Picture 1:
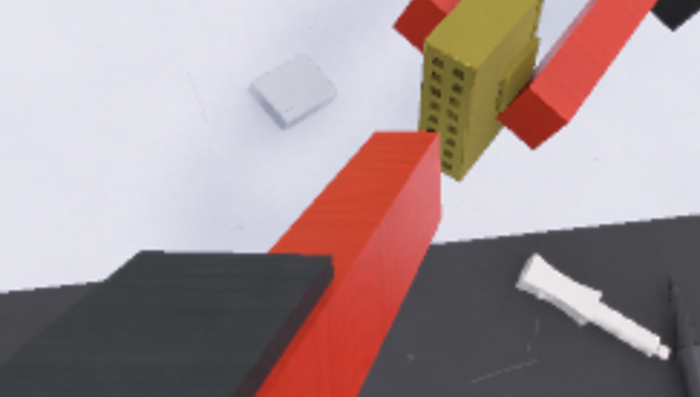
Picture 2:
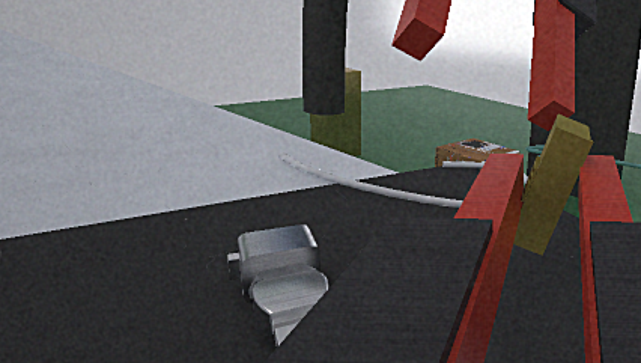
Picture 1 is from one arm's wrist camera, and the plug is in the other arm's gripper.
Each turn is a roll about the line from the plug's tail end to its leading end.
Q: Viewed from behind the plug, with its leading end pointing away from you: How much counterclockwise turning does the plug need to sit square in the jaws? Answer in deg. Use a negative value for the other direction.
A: +22
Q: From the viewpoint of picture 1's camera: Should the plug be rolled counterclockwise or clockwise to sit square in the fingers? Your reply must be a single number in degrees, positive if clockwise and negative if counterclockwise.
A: +22
